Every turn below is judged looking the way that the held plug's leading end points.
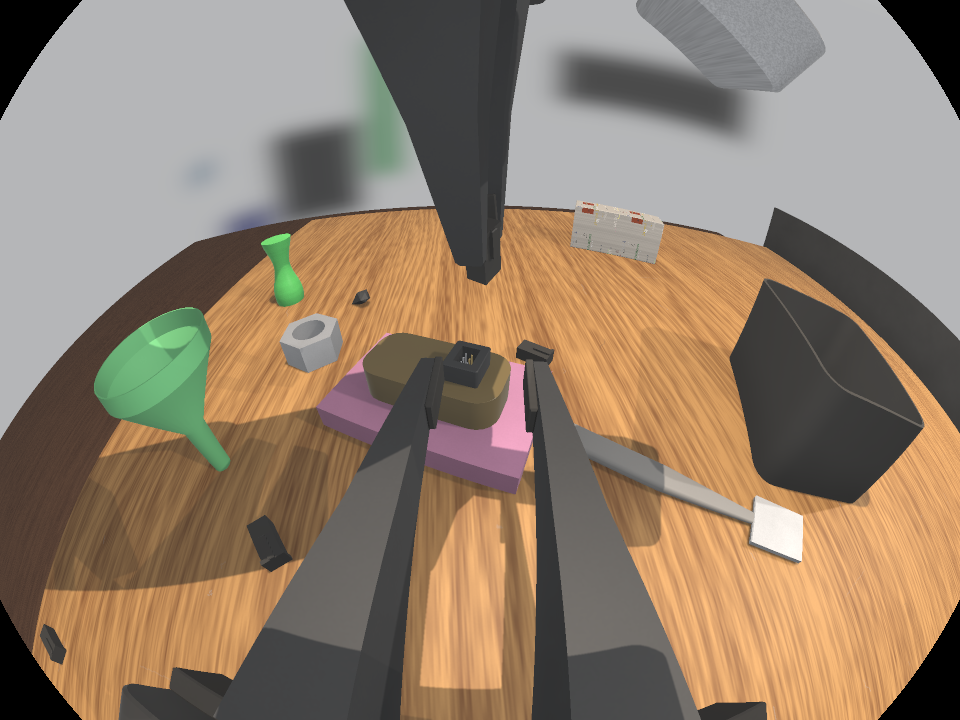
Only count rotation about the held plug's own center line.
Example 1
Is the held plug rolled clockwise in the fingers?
yes
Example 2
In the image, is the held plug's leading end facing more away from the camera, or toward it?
away
